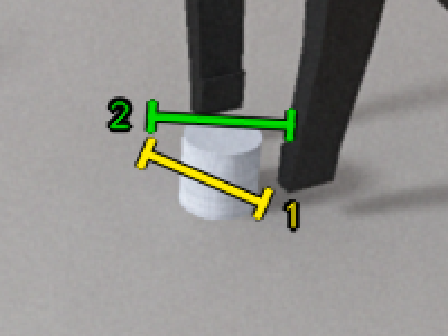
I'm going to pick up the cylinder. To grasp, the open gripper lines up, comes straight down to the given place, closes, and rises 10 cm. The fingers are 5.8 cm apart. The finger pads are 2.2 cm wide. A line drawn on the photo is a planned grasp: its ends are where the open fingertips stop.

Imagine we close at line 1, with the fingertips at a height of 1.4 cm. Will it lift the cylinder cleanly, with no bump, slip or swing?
Yes
